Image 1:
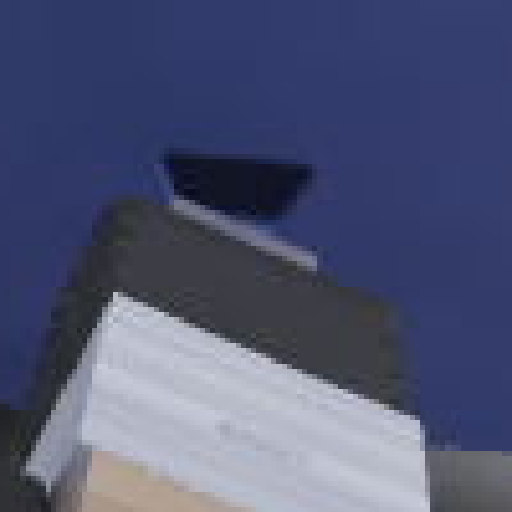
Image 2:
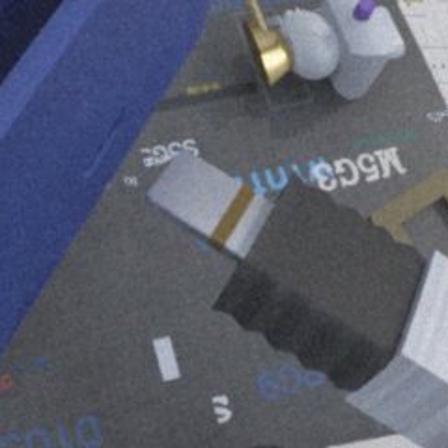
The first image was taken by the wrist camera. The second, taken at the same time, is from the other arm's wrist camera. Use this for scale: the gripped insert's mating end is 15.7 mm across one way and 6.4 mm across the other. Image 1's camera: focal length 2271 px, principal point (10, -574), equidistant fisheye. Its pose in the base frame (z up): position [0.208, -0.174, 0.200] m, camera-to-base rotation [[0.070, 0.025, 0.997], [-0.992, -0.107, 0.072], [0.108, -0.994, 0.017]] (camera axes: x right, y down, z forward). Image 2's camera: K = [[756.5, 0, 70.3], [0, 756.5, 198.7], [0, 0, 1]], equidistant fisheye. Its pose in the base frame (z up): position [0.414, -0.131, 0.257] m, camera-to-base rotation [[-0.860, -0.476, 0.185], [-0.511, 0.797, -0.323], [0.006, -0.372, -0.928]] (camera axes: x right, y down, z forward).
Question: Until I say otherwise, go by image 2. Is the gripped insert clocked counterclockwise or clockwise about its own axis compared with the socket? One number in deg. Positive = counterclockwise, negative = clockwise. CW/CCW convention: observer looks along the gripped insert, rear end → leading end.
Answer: -18

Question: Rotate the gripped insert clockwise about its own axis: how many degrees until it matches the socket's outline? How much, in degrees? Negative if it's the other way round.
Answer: -18

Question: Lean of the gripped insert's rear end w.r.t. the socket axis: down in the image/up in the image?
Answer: Down

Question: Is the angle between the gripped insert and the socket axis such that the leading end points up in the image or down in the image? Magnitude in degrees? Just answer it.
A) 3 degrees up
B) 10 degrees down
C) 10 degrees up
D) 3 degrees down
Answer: A

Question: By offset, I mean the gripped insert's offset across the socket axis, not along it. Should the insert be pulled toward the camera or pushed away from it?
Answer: pulled

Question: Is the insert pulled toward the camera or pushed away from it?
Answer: pushed
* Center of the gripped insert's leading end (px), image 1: (232, 251)
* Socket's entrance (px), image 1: (234, 193)
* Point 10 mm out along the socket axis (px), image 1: (237, 223)
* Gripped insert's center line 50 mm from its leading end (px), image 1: (212, 452)
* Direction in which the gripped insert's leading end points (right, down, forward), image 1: [0.13, 0.03, 0.99]
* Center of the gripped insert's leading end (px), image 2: (160, 180)
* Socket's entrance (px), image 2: (105, 144)
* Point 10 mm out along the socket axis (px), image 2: (151, 169)
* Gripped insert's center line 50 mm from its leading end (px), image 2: (380, 317)
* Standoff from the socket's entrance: 12.3 mm
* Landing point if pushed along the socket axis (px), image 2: (104, 150)
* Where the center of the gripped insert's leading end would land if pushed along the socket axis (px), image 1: (229, 212)

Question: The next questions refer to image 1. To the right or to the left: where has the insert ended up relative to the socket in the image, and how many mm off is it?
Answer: To the left, 0.7 mm
